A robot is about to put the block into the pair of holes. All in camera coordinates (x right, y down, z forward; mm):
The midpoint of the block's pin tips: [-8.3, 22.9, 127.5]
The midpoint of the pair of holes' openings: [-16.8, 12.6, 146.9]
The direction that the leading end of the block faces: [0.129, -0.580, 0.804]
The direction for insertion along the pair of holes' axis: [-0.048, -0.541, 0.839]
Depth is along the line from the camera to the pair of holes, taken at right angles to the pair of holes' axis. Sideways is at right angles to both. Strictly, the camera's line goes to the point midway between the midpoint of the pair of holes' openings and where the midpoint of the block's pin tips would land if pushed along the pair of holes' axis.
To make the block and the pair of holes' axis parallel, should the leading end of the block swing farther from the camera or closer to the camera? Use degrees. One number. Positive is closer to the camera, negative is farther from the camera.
-4
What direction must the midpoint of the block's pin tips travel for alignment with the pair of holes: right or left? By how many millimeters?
7 mm left
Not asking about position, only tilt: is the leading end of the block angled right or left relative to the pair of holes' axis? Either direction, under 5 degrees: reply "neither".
right
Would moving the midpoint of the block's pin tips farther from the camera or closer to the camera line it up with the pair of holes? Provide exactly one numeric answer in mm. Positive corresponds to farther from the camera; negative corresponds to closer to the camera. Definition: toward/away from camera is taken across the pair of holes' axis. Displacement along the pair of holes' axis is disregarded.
+2
